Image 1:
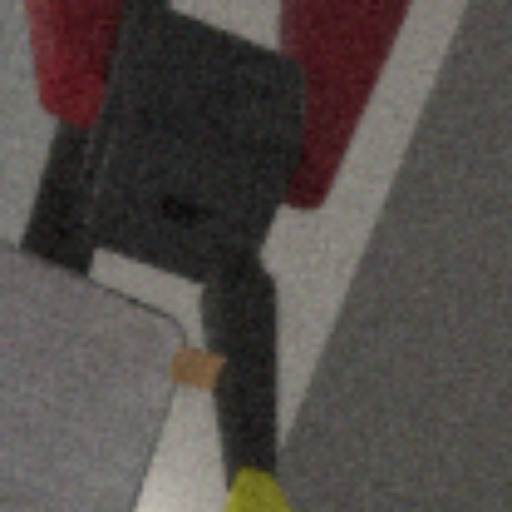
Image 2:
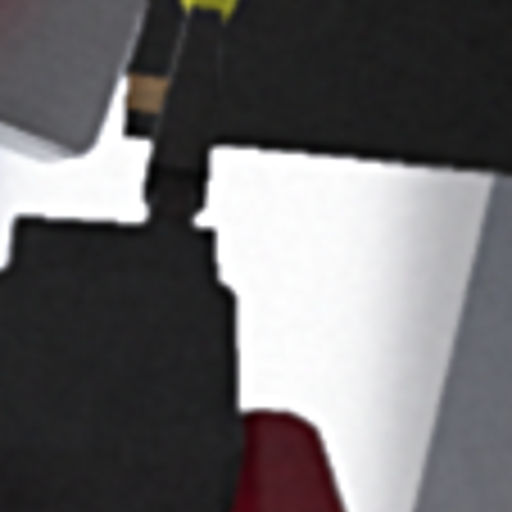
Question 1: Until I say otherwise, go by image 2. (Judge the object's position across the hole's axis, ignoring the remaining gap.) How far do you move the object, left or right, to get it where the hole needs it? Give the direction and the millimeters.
4.6 mm left
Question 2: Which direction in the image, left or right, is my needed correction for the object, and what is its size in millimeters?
Left, 4.6 mm
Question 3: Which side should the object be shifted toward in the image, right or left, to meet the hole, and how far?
Left, 4.6 mm
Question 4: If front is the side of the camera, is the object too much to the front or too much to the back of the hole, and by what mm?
Too much to the back, 3.7 mm.
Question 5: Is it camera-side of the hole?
No.
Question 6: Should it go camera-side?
Yes.
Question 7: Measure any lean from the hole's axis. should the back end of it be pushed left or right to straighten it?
left
